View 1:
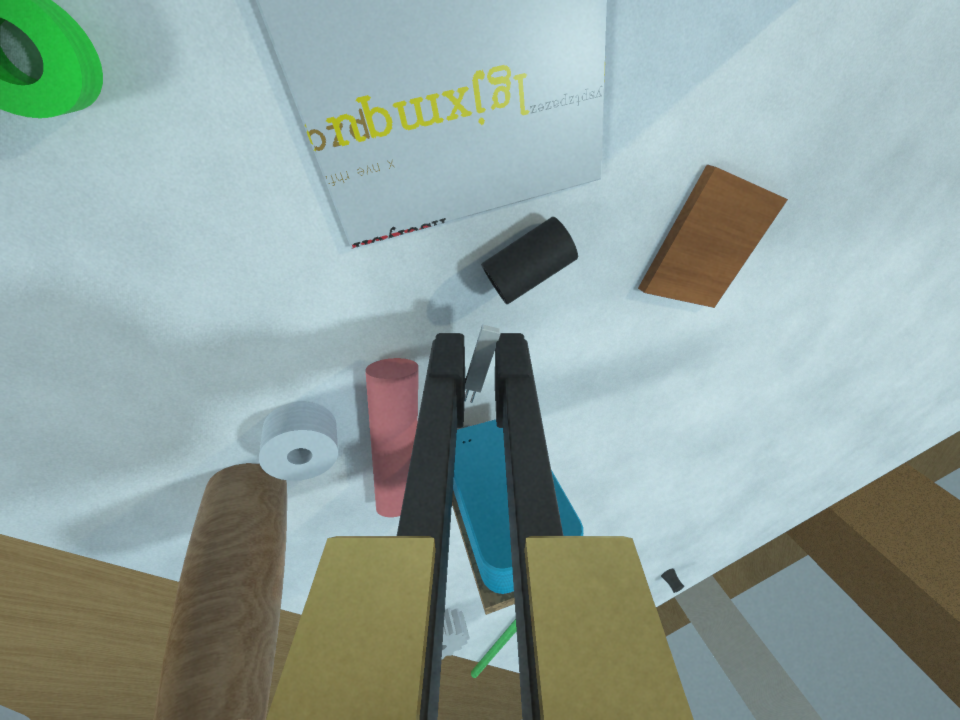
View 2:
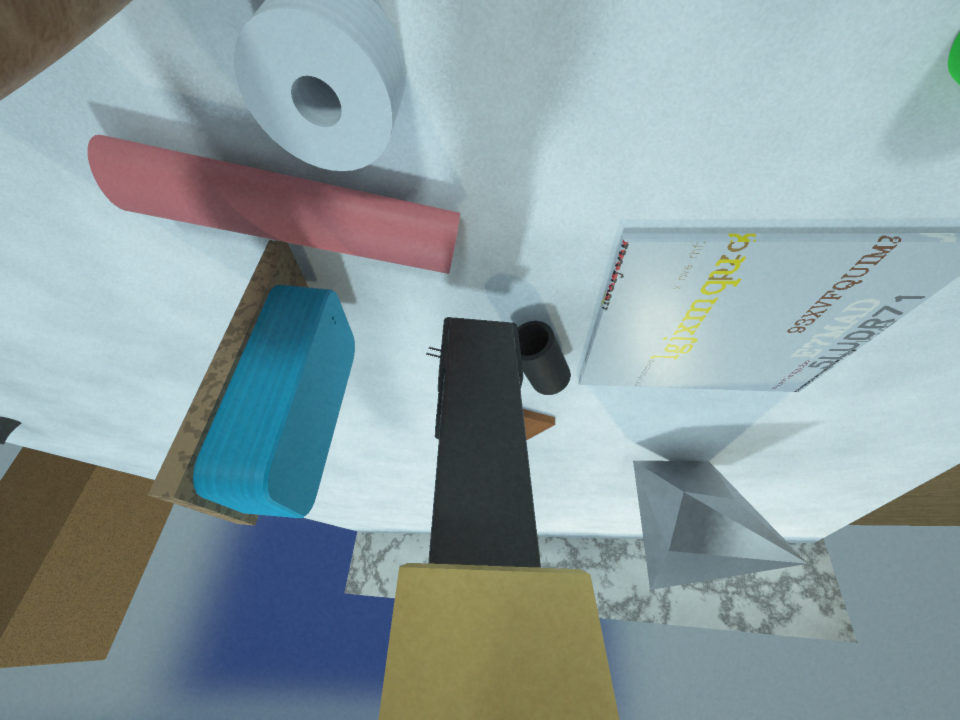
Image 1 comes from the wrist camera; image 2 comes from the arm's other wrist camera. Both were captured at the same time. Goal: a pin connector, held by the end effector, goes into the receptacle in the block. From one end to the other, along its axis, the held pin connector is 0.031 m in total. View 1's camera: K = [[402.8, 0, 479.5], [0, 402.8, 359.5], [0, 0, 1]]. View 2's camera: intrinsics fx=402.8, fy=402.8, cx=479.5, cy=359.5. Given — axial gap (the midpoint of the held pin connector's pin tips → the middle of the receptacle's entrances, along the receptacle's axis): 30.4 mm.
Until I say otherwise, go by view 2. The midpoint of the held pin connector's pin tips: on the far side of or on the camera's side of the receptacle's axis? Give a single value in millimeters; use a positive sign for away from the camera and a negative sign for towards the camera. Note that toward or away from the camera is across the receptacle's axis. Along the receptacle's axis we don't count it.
-4.4
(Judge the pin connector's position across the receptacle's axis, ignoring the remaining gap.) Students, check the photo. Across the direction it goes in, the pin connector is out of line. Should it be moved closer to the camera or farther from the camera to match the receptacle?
Farther
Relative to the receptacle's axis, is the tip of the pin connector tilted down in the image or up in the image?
up
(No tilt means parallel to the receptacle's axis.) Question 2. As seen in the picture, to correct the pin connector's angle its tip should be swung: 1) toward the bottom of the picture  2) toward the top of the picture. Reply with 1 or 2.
1
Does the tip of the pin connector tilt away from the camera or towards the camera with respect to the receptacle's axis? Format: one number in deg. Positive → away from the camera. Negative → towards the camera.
-16
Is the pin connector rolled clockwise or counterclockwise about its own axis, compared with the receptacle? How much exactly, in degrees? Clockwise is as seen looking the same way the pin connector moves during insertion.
Hard to tell from this view: somewhere between 35 degrees clockwise and 4 degrees clockwise. I'd look again from closer, or from another side.
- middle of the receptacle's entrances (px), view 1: [466, 441]
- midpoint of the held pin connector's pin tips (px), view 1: [467, 401]
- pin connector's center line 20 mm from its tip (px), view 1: [482, 355]
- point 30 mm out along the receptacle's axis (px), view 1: [462, 388]
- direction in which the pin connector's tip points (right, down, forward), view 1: [-0.26, 0.82, 0.51]
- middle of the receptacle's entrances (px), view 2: [334, 320]
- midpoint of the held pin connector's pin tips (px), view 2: [427, 350]
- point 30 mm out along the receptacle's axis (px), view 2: [429, 329]
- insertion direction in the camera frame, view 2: [-1.00, -0.09, -0.01]
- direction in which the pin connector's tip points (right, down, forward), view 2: [-0.93, -0.24, -0.28]
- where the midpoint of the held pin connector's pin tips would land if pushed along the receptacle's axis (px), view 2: [327, 341]
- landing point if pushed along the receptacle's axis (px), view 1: [472, 455]
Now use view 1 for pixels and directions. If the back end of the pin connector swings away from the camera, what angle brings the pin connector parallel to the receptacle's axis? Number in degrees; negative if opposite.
-5
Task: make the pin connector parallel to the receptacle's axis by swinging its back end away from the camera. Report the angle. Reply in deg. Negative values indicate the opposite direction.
-5
